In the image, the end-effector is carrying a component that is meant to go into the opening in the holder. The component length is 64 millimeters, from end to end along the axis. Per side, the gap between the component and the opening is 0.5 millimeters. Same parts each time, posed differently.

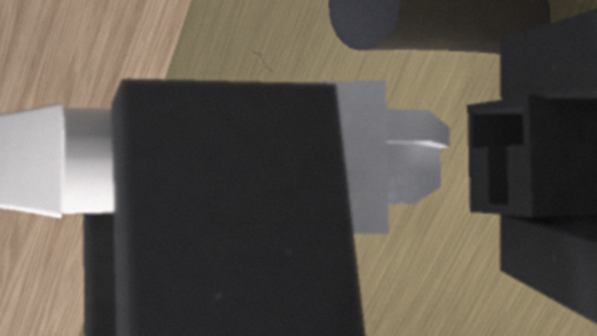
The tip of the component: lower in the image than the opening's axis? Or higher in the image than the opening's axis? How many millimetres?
0.0 mm
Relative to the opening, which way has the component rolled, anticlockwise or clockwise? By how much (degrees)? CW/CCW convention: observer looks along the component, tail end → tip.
0°
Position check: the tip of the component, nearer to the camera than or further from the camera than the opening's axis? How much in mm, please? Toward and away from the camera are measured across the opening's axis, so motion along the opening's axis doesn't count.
Further, 0.1 mm
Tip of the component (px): [435, 157]
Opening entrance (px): [497, 157]

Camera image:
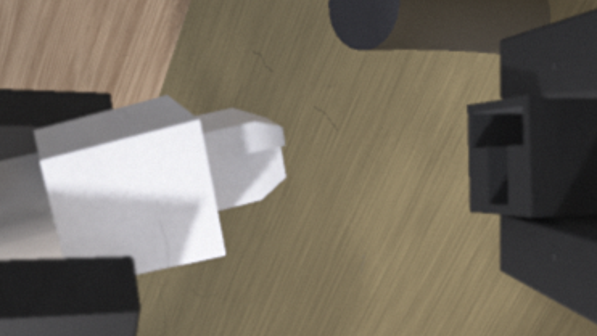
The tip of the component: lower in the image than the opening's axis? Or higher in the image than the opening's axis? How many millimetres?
Higher, 1.2 mm
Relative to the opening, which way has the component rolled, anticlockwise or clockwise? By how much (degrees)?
Clockwise, 13°
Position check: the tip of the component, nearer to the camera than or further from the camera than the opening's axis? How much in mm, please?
Further, 12.9 mm
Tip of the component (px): [278, 148]
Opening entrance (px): [497, 157]

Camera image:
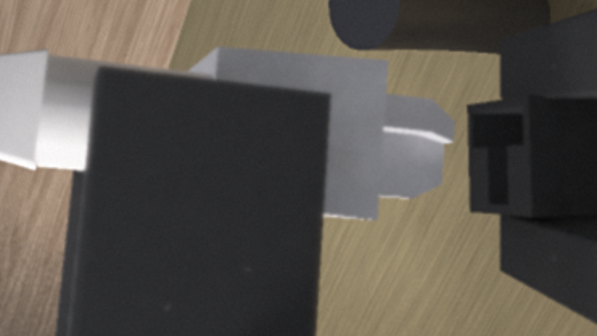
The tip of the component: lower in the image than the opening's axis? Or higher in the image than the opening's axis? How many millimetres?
Higher, 0.5 mm
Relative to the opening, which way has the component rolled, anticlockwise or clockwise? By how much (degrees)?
Anticlockwise, 1°
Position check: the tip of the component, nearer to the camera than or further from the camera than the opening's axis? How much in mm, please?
Nearer, 4.4 mm
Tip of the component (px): [439, 153]
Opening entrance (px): [497, 157]

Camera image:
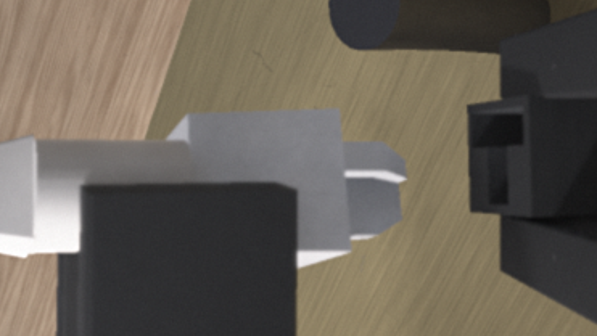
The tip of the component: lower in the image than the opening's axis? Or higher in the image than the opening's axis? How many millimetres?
Lower, 4.4 mm
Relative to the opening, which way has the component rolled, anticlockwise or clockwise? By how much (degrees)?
Anticlockwise, 11°
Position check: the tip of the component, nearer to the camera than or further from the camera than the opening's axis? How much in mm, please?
Further, 6.7 mm
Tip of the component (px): [395, 193]
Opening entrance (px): [497, 157]

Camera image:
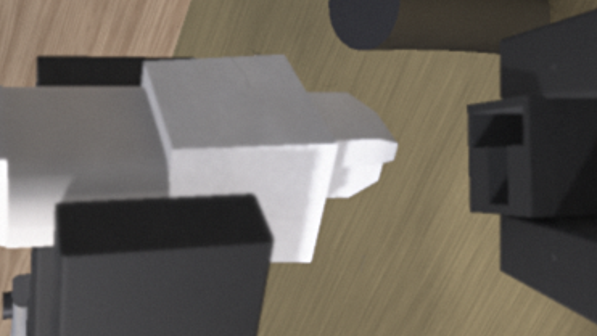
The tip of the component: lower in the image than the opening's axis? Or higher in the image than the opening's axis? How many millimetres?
Higher, 0.8 mm
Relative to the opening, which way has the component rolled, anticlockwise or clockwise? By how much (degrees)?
Clockwise, 36°
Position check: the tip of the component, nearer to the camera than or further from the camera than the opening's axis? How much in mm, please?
Further, 5.2 mm
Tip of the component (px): [380, 151]
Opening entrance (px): [497, 157]

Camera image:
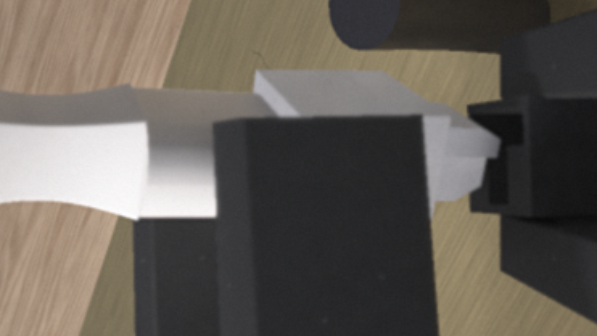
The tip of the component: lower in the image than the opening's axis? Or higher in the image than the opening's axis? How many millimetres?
Higher, 0.1 mm
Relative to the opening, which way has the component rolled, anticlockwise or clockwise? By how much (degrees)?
Clockwise, 21°
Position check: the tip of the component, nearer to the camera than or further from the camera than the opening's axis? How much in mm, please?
Further, 3.4 mm
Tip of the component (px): [481, 156]
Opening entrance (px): [497, 157]

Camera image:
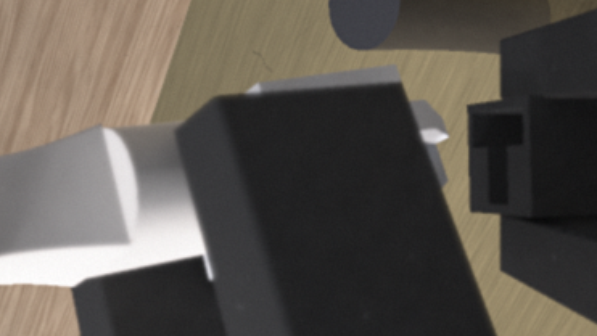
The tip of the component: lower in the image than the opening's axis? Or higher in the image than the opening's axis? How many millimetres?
Higher, 0.2 mm
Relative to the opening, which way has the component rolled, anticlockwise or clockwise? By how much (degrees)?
Anticlockwise, 17°
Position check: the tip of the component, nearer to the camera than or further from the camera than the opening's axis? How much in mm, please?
0.0 mm
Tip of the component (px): [432, 155]
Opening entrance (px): [497, 157]

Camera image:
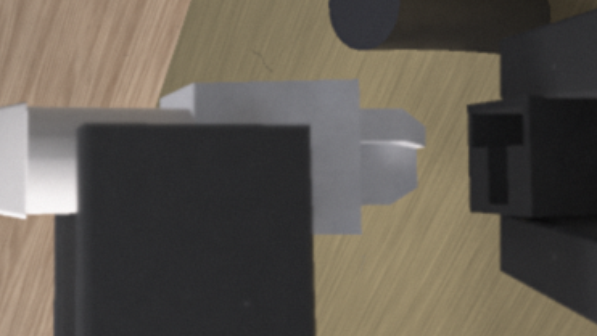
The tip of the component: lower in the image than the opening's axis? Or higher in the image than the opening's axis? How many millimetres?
0.0 mm
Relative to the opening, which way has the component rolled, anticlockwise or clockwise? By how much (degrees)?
0°
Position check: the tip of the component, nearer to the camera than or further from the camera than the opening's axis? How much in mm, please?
0.0 mm
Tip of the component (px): [412, 157]
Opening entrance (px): [497, 157]
